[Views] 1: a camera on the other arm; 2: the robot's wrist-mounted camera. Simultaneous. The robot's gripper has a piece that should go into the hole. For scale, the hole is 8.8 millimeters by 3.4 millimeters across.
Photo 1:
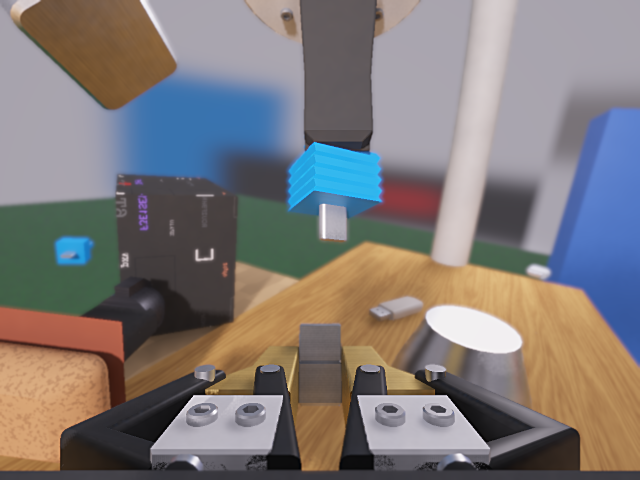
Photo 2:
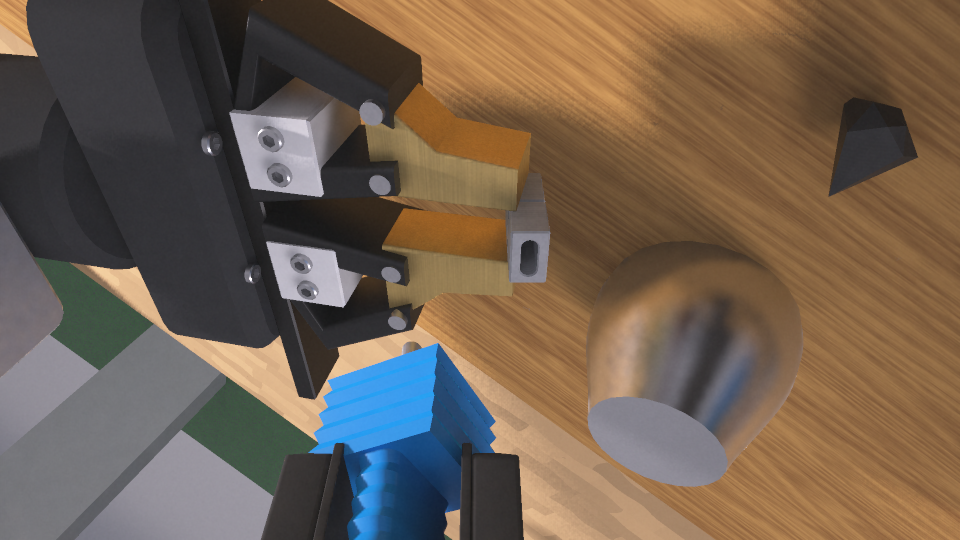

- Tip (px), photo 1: [333, 240]
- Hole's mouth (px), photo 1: [320, 323]
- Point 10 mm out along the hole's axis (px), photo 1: [320, 292]
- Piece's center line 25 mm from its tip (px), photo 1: [332, 157]
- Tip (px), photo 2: [419, 356]
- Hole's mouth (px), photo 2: [529, 258]
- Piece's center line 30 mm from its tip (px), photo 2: [401, 521]
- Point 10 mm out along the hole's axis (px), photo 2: [532, 291]
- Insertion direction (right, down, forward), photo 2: [0.00, -0.63, 0.77]
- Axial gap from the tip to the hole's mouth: 23.2 mm
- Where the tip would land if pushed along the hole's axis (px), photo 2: [428, 272]
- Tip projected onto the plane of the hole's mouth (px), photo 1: [333, 326]
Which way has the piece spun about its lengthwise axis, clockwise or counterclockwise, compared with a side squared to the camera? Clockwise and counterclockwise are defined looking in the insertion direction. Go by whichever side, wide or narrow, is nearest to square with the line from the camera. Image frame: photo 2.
Counterclockwise
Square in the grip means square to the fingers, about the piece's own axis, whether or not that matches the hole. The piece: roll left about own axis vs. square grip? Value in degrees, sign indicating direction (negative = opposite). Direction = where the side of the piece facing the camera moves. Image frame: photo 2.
25
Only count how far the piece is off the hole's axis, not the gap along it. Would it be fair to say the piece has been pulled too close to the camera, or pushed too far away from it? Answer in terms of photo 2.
pushed
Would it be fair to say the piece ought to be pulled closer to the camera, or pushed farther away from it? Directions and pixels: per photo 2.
pulled
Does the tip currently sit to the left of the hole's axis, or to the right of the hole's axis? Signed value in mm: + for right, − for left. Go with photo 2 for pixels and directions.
-20.3
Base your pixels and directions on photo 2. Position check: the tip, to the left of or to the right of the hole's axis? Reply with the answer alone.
Left
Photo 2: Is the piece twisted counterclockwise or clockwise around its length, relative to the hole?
Counterclockwise
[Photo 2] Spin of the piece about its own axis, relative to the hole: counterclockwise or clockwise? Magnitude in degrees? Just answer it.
Counterclockwise, 25 degrees
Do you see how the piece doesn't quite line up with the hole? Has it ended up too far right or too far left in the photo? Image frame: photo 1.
It's ended up too far right.
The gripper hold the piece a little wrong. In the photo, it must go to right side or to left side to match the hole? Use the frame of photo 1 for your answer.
Left side
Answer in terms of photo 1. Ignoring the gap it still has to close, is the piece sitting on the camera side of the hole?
Yes
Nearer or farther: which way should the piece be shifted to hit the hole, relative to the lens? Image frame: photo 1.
Farther
